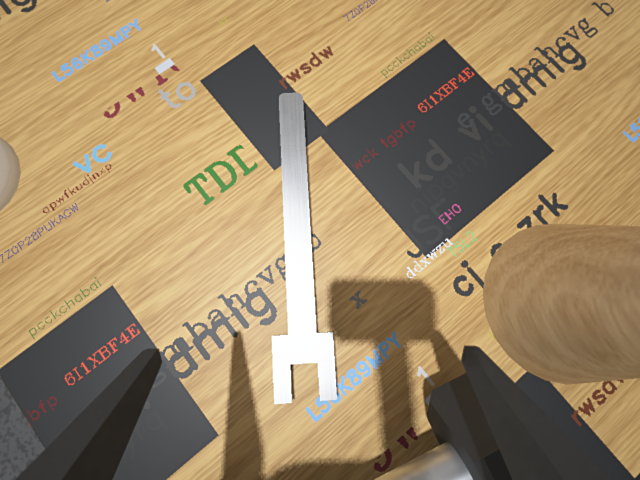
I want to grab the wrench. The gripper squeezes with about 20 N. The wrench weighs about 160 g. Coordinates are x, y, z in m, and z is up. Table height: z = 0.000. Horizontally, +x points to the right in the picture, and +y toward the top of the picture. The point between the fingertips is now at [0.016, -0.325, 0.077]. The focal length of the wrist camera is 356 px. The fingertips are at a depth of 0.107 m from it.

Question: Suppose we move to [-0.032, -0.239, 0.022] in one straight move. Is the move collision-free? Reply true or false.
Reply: true

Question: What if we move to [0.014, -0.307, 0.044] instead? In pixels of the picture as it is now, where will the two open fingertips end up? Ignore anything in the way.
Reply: [194, 296] and [422, 295]

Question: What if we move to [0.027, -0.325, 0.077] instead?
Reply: [198, 354] and [499, 351]

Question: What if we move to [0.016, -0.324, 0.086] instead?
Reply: [146, 355] and [475, 352]

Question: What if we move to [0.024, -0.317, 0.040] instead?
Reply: [221, 320] and [444, 318]

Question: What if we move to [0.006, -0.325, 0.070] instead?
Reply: [137, 352] and [422, 349]

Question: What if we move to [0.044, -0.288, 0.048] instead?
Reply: [269, 247] and [494, 247]

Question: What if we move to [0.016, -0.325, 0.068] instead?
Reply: [172, 351] and [451, 348]

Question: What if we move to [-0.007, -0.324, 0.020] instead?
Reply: [163, 335] and [363, 333]
